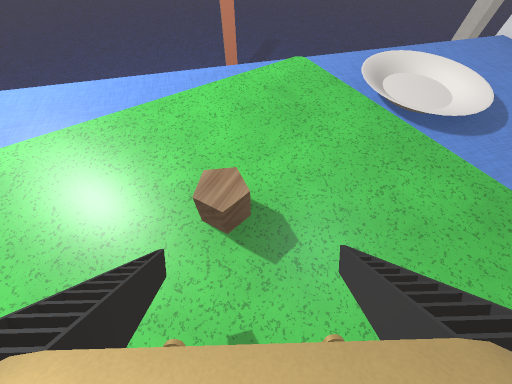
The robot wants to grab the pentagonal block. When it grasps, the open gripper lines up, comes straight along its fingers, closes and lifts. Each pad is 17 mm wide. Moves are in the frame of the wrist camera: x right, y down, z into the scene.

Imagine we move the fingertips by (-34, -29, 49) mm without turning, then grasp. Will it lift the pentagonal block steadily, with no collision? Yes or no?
Yes

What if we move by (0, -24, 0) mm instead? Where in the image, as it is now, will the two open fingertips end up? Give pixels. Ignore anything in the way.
(165, 219) and (339, 215)

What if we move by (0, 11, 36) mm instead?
(185, 262) and (320, 259)
